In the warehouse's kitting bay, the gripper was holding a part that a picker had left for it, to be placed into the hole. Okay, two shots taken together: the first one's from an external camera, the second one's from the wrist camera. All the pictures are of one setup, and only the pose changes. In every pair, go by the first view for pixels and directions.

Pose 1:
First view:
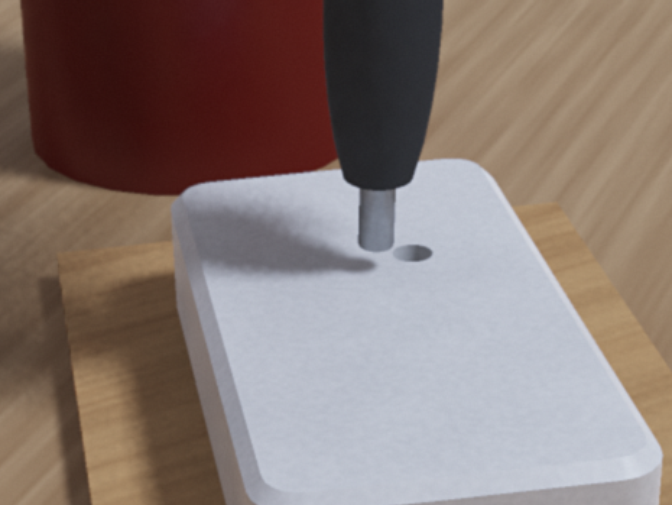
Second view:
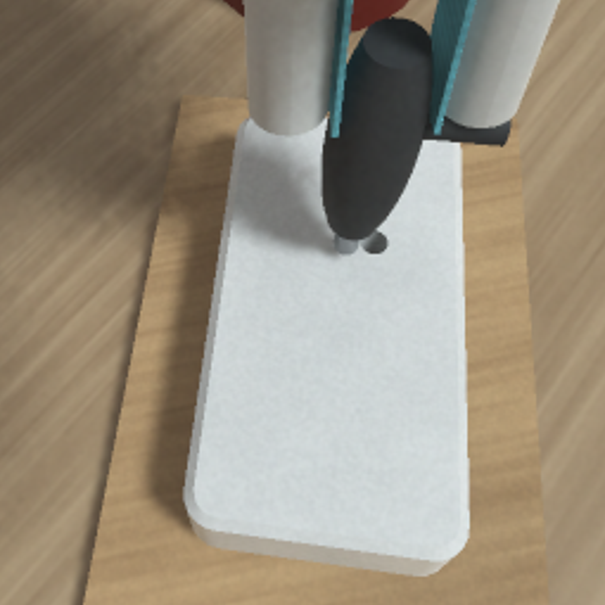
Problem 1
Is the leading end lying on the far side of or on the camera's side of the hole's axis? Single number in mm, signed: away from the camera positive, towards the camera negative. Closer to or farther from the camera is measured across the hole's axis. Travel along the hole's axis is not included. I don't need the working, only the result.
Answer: -3.2
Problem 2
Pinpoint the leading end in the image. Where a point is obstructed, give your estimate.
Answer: (375, 244)
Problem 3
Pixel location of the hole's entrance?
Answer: (412, 253)
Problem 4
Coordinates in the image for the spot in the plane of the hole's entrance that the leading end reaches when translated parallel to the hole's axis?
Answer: (376, 267)

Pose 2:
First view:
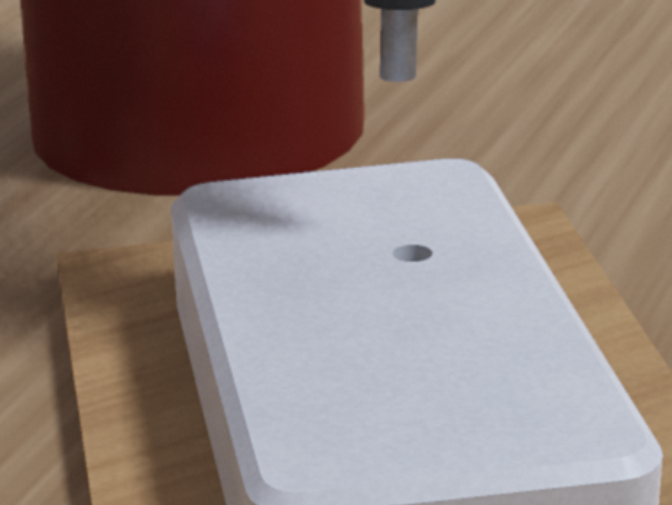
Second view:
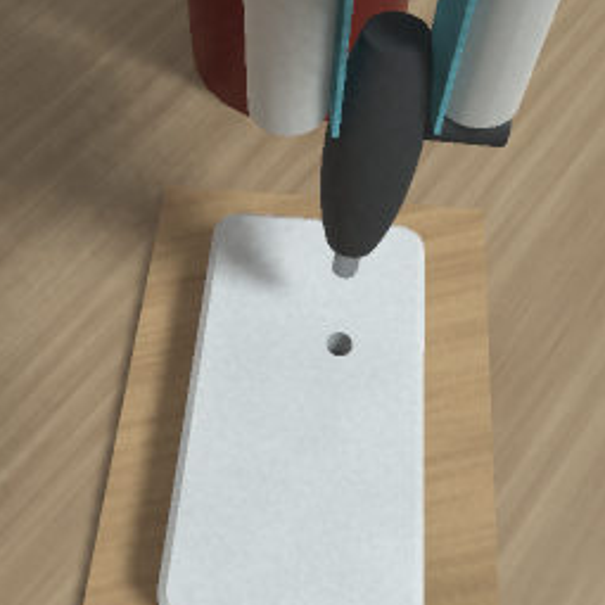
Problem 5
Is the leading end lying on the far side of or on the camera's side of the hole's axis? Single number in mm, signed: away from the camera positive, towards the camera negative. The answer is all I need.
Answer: 3.6
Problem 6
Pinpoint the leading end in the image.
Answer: (397, 77)
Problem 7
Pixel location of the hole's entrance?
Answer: (412, 253)
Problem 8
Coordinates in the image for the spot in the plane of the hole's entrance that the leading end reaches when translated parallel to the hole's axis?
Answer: (397, 237)

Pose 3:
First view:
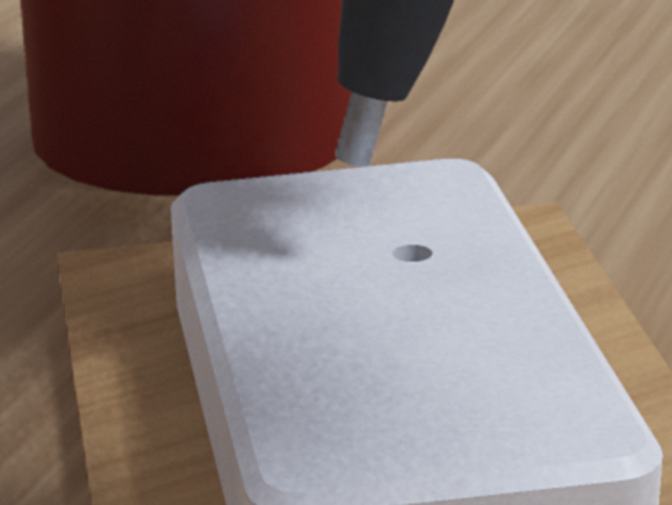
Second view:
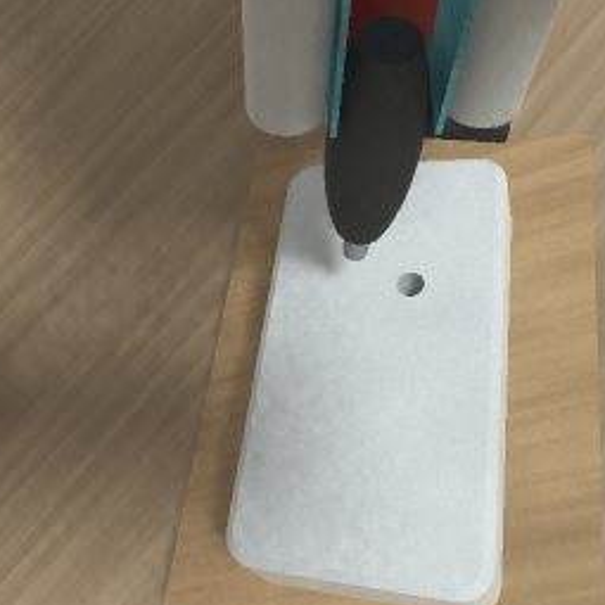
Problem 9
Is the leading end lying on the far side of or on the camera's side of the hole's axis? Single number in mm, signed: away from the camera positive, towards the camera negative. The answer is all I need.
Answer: -1.7
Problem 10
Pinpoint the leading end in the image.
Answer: (352, 160)
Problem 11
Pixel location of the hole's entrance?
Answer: (412, 253)
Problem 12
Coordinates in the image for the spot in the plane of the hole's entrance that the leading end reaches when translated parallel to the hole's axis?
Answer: (353, 261)

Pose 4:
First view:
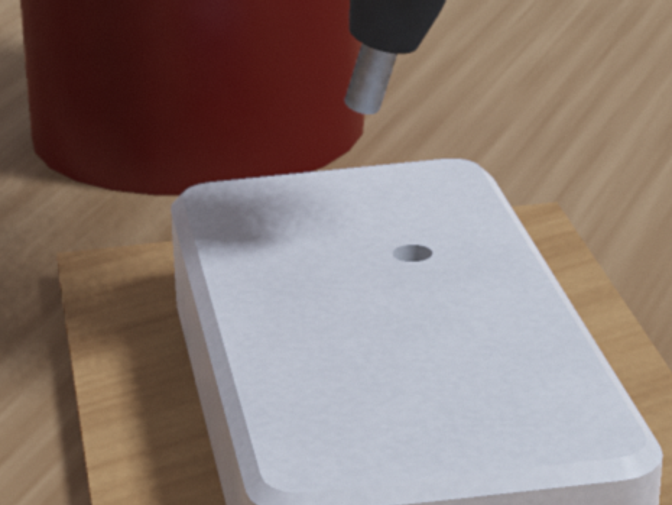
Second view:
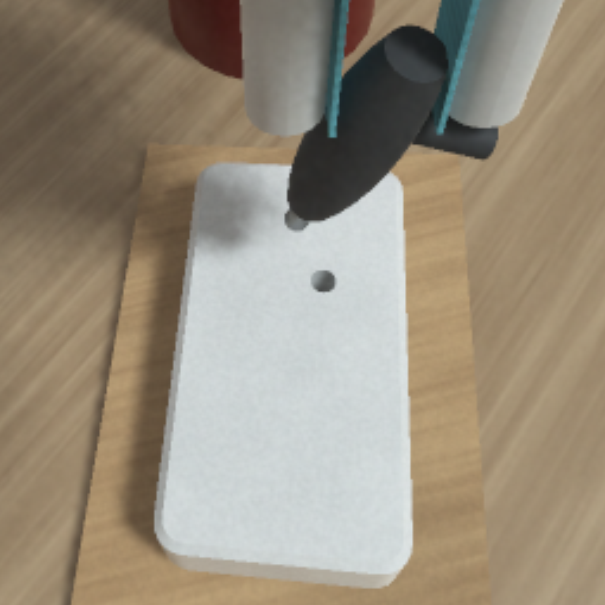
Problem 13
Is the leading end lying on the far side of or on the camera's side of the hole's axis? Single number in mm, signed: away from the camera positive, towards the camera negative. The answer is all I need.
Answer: 0.1
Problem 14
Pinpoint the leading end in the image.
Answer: (361, 105)
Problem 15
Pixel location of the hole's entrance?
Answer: (412, 253)
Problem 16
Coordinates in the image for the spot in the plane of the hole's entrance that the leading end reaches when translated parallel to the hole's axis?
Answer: (363, 253)

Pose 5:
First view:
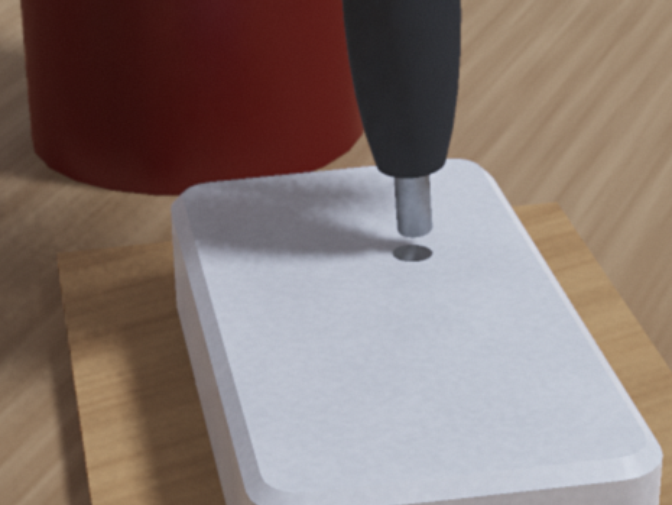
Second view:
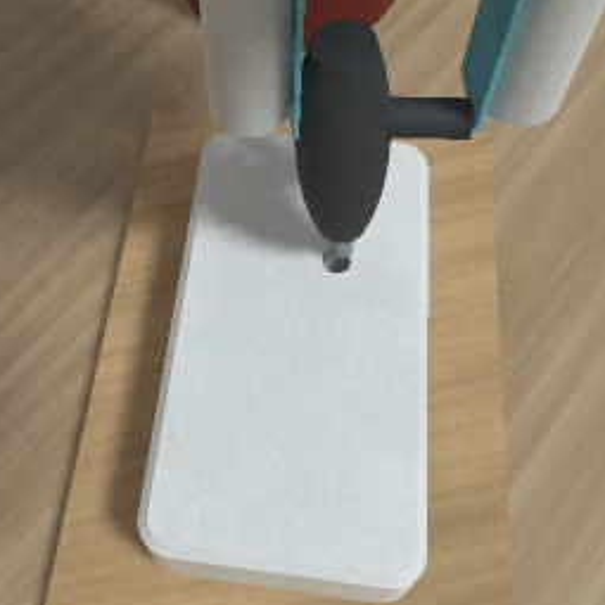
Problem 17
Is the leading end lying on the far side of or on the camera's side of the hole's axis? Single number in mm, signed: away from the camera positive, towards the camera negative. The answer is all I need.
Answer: 1.1
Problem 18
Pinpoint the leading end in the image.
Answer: (414, 229)
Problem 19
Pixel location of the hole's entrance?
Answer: (412, 253)
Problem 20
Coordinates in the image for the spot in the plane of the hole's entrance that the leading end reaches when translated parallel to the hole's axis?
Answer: (414, 248)
